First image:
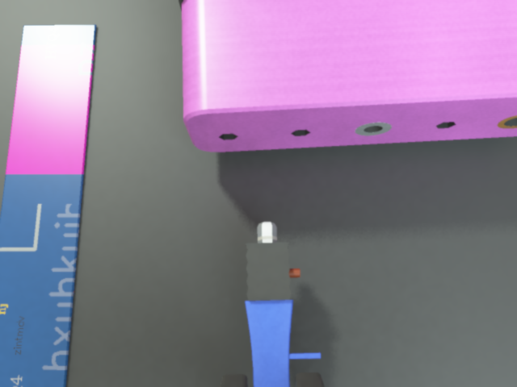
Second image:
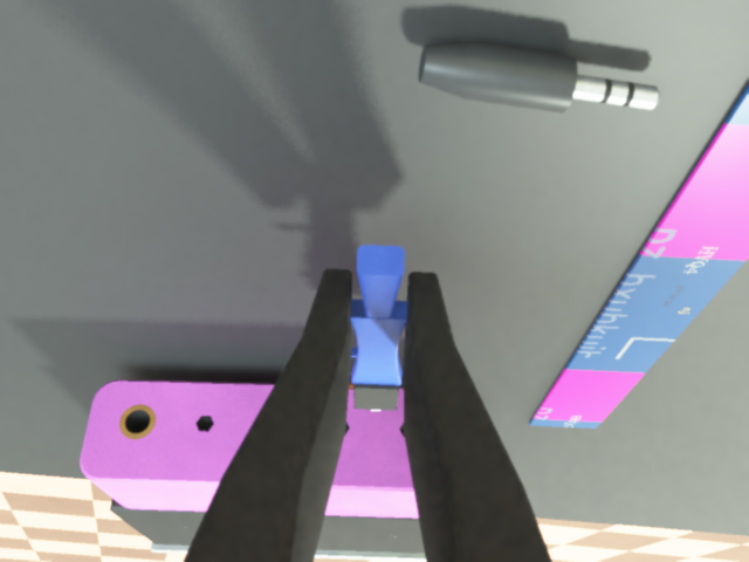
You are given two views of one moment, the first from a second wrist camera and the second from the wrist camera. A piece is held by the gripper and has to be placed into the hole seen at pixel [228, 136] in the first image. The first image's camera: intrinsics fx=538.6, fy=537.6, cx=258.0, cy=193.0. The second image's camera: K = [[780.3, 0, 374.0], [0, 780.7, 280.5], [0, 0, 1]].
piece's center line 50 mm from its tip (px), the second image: (378, 312)
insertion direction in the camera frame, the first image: [-0.05, -0.97, 0.25]
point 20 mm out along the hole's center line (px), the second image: (410, 403)
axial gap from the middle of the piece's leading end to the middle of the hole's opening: 2.3 cm
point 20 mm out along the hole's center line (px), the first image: (231, 213)
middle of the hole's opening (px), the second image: (408, 429)
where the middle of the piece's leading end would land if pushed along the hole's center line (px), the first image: (261, 132)
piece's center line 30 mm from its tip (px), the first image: (270, 353)
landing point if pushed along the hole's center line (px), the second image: (376, 434)
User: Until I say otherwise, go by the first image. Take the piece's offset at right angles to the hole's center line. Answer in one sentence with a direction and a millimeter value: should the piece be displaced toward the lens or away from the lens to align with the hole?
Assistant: It should be displaced 2 mm away from the lens.
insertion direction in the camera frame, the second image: [0.01, 0.49, 0.87]
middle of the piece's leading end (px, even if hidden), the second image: (375, 404)
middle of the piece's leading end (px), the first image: (266, 223)
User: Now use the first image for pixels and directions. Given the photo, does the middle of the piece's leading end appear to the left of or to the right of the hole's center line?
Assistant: right
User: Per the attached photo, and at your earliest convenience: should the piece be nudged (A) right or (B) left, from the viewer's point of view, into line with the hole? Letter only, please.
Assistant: B
